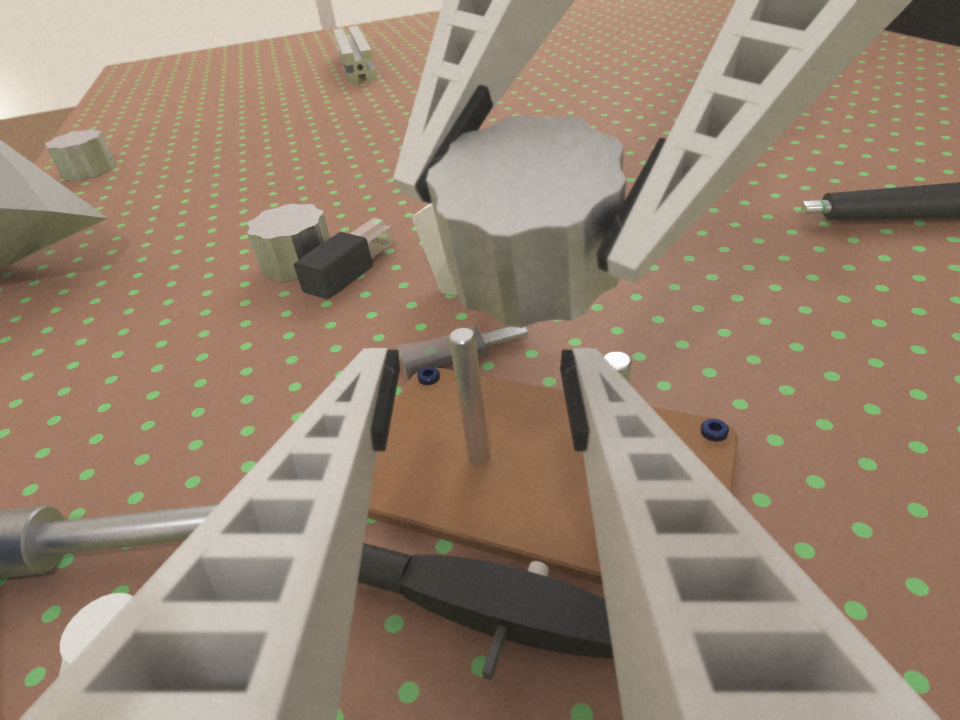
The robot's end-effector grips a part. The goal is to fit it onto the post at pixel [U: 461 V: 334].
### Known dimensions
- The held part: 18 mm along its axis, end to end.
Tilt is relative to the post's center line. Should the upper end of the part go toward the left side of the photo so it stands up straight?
No

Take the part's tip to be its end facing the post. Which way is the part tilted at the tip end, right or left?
Right

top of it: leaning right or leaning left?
left

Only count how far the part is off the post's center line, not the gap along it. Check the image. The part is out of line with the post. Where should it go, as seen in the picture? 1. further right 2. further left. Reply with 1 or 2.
2

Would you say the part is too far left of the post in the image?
No

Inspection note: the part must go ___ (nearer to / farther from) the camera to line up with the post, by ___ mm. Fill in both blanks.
Farther from, 13.2 mm

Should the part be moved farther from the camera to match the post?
Yes

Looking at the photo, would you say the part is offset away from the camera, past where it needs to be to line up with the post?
No

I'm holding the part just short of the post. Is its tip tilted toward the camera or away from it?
Away from the camera.
